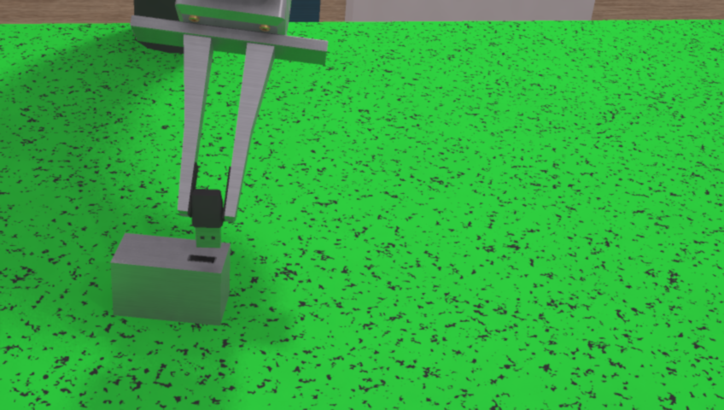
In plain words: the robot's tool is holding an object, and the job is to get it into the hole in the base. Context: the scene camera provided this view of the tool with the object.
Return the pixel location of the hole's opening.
(202, 259)
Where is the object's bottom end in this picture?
(208, 245)
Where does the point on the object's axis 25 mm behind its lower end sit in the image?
(206, 200)
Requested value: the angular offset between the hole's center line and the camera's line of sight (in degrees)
57°
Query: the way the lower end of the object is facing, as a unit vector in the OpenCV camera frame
[-0.03, 0.90, 0.44]
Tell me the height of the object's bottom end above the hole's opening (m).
0.007 m
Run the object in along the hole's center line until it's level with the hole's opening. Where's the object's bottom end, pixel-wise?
(208, 257)
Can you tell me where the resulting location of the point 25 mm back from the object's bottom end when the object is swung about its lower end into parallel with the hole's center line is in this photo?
(209, 202)
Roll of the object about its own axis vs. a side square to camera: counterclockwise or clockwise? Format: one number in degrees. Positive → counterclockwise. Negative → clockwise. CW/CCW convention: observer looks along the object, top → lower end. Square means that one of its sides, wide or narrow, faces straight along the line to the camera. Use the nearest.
-9
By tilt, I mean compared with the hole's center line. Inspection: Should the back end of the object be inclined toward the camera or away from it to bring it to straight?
The back end should be inclined 5° toward the camera.
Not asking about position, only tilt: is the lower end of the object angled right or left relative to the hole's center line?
right
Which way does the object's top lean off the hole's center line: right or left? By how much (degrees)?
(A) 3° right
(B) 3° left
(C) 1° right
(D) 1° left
B
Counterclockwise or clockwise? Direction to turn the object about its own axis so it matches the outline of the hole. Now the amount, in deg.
clockwise, 2°
